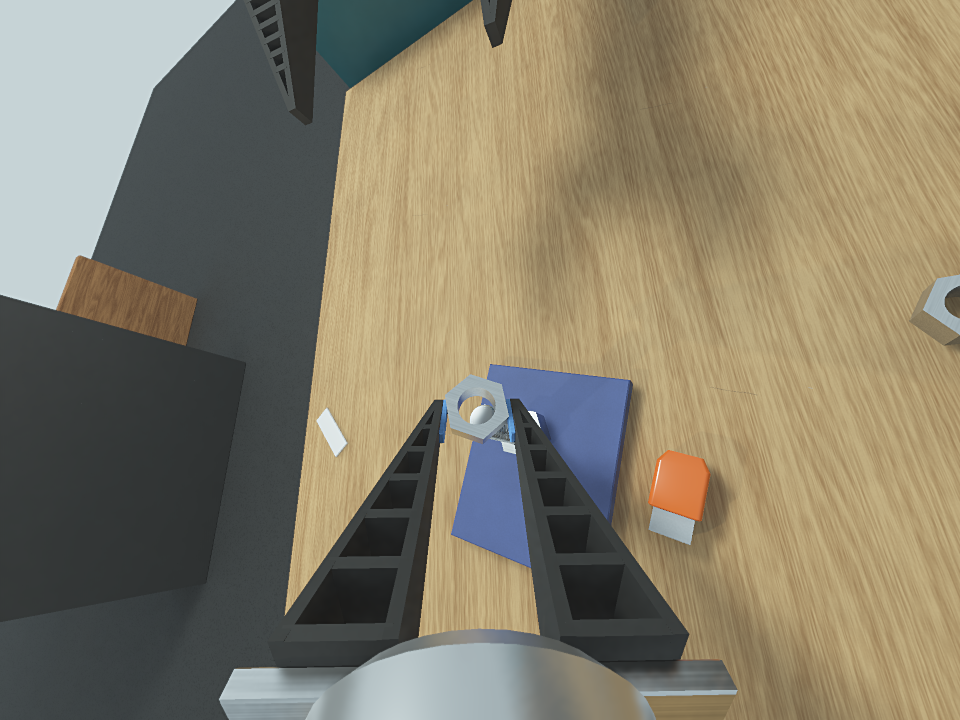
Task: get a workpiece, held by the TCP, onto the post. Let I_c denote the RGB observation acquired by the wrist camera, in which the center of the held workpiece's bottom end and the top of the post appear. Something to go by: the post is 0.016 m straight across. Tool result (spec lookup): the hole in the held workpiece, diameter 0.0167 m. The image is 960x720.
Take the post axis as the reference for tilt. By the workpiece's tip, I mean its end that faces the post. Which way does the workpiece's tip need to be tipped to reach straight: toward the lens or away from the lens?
Toward the lens, by 27°.
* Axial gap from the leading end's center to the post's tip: 8 mm
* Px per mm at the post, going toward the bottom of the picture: 2.1
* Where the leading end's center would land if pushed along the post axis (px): x=484, y=415
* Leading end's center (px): x=476, y=413
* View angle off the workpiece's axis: 14°
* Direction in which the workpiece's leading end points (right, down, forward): [0.00, 0.37, 0.93]
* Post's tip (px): x=482, y=420

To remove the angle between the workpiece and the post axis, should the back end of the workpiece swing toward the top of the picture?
No

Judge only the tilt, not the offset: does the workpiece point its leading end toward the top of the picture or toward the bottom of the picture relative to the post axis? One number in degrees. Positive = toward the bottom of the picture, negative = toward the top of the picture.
13
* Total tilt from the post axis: 30°
